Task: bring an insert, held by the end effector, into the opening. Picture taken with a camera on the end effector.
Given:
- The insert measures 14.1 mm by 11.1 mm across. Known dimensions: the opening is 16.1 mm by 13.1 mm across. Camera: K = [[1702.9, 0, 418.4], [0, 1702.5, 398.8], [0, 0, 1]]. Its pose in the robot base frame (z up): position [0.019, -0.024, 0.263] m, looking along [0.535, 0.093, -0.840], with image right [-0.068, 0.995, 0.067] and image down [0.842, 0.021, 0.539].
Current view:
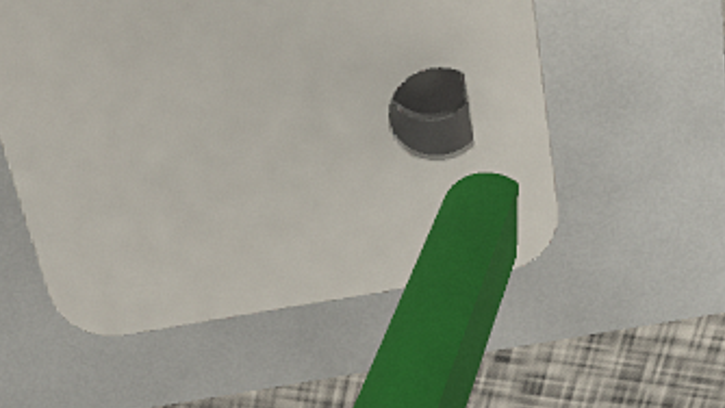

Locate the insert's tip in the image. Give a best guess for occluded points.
[490, 214]
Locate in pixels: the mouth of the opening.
[438, 115]
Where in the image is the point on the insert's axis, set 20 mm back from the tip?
[464, 283]
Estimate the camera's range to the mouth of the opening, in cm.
27.8 cm
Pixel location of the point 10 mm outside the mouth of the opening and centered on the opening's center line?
[443, 141]
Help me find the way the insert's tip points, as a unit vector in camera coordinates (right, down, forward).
[0.21, -0.55, 0.81]
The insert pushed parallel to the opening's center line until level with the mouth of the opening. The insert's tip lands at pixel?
[466, 111]
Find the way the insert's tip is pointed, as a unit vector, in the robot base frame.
[-0.04, 0.27, -0.96]
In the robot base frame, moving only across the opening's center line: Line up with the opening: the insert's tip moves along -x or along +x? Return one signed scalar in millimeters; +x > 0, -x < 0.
1.0
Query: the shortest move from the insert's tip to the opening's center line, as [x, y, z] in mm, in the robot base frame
[1.0, -4.5, 0.0]
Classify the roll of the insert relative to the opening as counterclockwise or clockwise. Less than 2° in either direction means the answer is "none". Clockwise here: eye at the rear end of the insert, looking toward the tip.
clockwise
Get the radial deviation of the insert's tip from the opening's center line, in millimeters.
4.6
